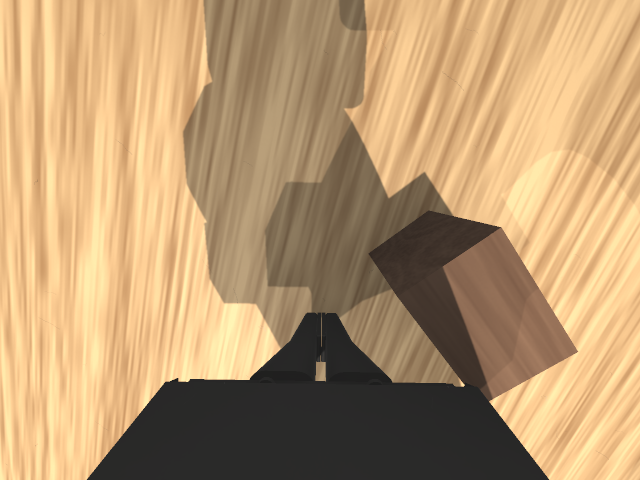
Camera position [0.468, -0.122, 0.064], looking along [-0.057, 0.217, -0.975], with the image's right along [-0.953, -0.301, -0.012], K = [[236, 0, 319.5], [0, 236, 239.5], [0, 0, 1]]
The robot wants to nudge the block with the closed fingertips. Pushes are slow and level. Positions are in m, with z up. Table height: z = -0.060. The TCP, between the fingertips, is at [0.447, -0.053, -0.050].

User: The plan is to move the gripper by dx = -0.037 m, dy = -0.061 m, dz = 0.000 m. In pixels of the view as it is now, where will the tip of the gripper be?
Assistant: [429, 239]

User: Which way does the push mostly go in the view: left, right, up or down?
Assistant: right

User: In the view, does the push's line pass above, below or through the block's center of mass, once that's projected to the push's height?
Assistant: Above it

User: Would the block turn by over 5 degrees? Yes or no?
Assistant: Yes
